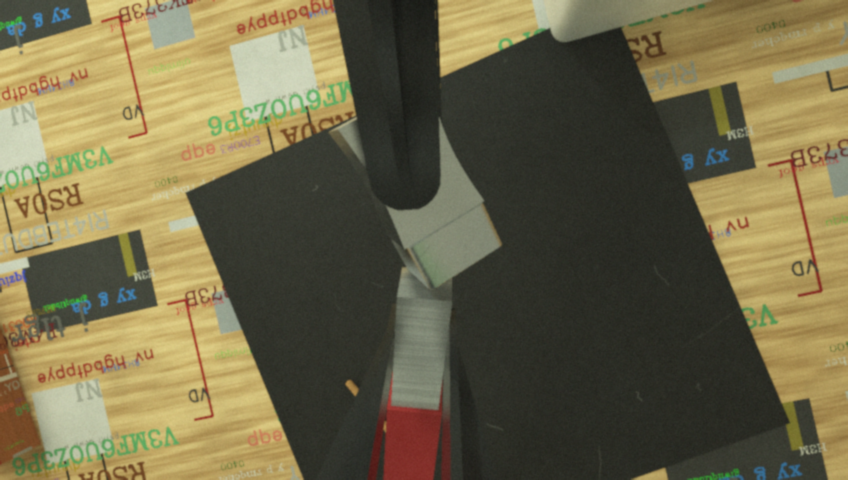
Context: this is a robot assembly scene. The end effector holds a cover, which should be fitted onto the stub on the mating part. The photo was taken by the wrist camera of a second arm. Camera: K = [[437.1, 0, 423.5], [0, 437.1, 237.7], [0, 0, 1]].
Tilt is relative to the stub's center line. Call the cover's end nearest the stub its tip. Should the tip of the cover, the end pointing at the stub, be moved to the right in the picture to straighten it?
No
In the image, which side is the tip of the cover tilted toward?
Right
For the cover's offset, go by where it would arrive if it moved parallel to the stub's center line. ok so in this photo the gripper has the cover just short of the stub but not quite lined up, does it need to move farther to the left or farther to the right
farther to the left
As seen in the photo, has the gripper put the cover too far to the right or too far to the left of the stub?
It has put it too far to the right.
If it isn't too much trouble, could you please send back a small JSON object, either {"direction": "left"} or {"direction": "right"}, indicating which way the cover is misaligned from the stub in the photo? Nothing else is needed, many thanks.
{"direction": "right"}
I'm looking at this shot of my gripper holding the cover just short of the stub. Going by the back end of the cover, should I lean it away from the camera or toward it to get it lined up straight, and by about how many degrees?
Toward the camera, 4.8°
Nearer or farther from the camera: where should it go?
nearer
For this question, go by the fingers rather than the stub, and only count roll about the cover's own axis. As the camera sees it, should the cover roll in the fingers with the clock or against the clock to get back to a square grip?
with the clock
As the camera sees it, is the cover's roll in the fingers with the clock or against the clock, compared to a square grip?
against the clock
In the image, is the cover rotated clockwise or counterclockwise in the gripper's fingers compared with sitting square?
counterclockwise
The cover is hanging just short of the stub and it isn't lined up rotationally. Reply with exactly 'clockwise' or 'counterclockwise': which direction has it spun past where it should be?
counterclockwise
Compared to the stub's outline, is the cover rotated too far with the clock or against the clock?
against
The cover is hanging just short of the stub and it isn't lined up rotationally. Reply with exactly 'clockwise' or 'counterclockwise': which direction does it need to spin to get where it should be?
clockwise
